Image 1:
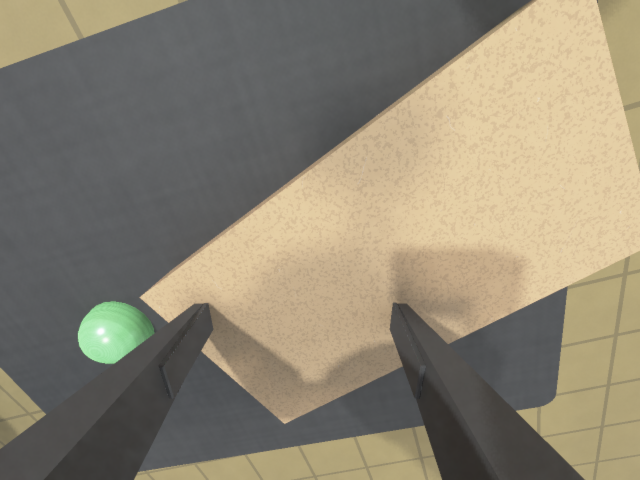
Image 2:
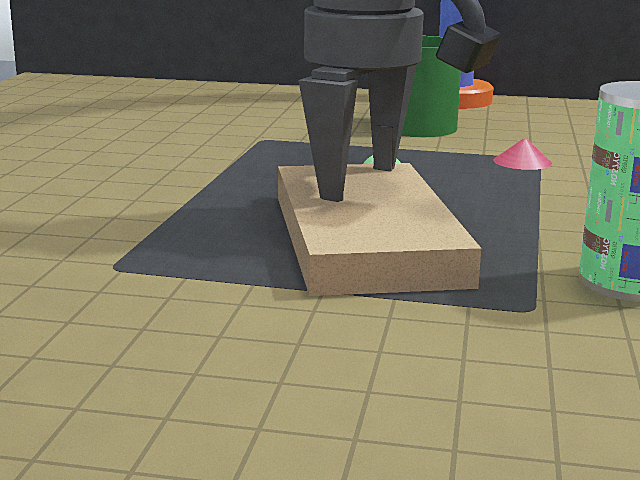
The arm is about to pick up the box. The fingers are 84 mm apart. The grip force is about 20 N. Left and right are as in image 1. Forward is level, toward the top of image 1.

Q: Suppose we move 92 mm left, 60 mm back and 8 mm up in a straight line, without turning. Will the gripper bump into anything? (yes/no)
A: no
